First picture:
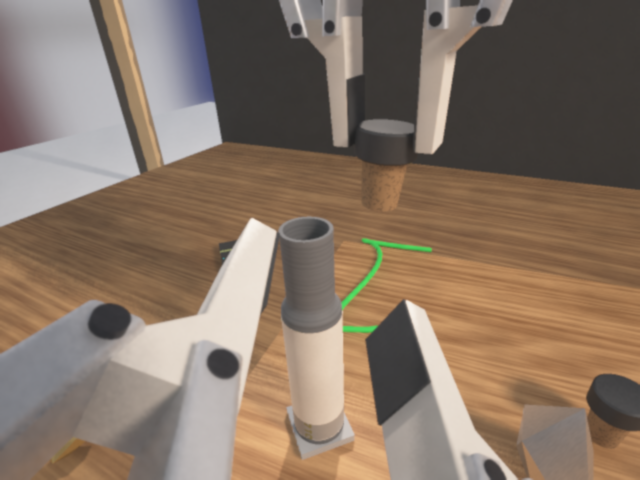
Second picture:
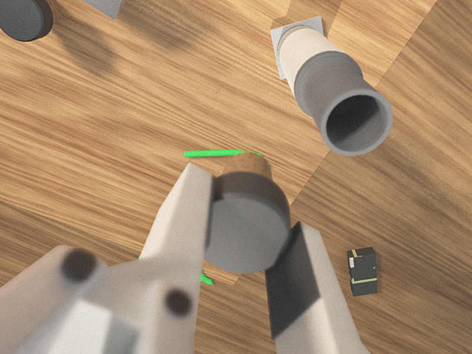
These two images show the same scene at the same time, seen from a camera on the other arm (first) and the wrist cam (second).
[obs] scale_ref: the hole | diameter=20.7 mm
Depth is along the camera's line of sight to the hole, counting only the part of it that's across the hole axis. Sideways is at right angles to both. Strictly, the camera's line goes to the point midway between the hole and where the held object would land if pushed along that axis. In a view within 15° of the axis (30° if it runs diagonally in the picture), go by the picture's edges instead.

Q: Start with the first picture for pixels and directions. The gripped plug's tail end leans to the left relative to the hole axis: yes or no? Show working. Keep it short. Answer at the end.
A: Tip at (379, 203)
30 mm back along its center line: (386, 142)
If it were straight, that would be at (381, 142)
The difference has a component of 5.1 px to the right
At about 2.26 px/mm, that's 5.1 / 2.26 = 2.3 mm
Its tail end leans asin(2.3 / 30) = 4° that way, so its tip points to the left
So: no
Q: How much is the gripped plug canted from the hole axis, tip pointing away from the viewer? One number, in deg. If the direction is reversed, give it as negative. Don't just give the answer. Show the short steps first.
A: Tip at (379, 203)
30 mm back along its center line: (386, 142)
If it were straight, that would be at (381, 142)
The difference has a component of 0.1 px toward the viewer
At about 0.63 px/mm, that's 0.1 / 0.63 = 0.2 mm
Its tail end leans asin(0.2 / 30) = 0° that way
So: 0
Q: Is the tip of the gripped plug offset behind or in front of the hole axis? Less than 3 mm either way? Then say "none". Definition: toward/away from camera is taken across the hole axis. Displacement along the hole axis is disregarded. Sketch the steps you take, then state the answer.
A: The first picture: tip at (379, 203), hole at (305, 228)
The second picture: tip at (247, 173), hole at (356, 124)
Let g be the gap along the axis, d the offset away from the first picture's camera, and s the offset to the right in the first picture
s ≈ 33.9 mm
In the first picture it looks 9.7 mm out along the axis: 0.89 g + 0.46 d - 0.05 s = 9.7
In the second picture it looks -40.0 mm across the axis (right is positive): -0.75 d - 0.66 s = -40.0
Solving: g = 0.7 mm, d = 23.5 mm
So: behind
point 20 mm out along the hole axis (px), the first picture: (303, 185)
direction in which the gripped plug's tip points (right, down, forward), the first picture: [-0.03, 0.86, 0.51]
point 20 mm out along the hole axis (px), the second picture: (376, 150)
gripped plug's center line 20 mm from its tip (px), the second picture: (244, 203)
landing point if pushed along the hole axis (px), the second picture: (247, 172)
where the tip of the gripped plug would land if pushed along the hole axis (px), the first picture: (379, 205)
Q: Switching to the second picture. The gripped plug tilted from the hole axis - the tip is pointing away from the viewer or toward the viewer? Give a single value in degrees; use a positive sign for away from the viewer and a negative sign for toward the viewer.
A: 2
